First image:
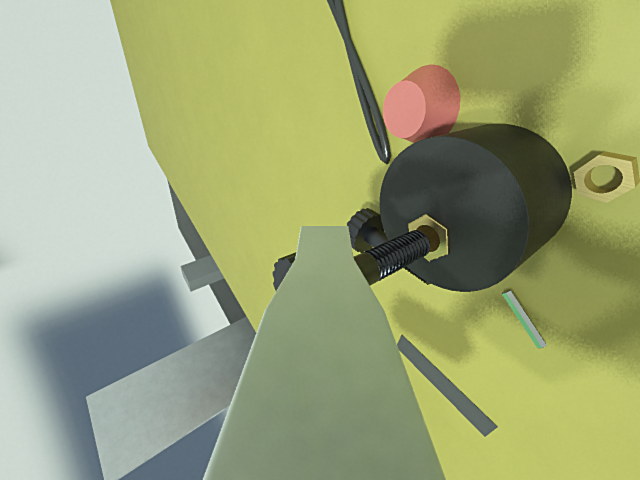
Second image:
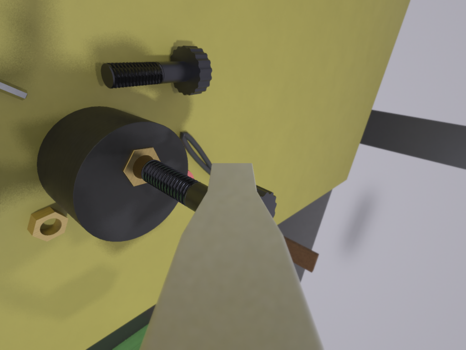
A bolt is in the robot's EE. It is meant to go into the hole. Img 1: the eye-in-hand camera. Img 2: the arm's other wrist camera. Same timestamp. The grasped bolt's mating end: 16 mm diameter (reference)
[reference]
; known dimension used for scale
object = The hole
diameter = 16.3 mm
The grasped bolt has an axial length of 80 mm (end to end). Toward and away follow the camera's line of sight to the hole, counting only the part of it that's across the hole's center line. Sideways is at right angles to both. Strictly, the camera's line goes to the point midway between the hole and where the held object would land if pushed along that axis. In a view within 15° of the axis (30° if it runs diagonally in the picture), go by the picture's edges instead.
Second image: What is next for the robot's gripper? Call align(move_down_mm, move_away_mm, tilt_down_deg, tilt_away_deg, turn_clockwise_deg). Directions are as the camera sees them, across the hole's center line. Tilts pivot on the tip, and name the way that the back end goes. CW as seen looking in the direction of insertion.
align(0.0, 0.0, -1, -2, 0)
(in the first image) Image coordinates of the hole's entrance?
[426, 238]
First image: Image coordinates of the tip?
[418, 243]
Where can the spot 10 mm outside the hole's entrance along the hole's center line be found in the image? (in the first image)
[415, 244]
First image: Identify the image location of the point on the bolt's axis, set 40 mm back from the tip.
[366, 268]
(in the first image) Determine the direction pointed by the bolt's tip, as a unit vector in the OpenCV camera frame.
[0.79, -0.29, 0.54]
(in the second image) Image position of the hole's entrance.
[144, 167]
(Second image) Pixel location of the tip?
[151, 170]
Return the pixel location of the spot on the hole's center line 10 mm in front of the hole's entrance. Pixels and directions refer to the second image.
[153, 171]
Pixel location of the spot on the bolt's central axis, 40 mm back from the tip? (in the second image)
[196, 195]
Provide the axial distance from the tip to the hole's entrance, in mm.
7.7 mm
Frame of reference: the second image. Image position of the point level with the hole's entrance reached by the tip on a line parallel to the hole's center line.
[144, 167]
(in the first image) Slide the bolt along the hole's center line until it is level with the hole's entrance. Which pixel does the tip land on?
[426, 238]
